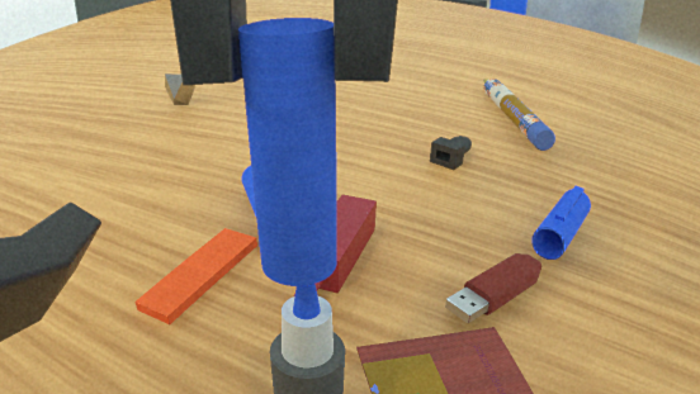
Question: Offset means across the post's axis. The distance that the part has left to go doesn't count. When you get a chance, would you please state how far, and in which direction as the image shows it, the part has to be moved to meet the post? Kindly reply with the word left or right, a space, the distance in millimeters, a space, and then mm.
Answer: right 1.4 mm
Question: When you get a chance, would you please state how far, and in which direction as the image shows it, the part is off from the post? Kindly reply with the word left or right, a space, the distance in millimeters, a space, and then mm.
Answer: left 1.4 mm
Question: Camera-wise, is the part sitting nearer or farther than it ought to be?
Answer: nearer
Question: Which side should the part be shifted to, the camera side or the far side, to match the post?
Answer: The far side, 2.0 mm.
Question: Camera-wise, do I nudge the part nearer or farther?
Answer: farther
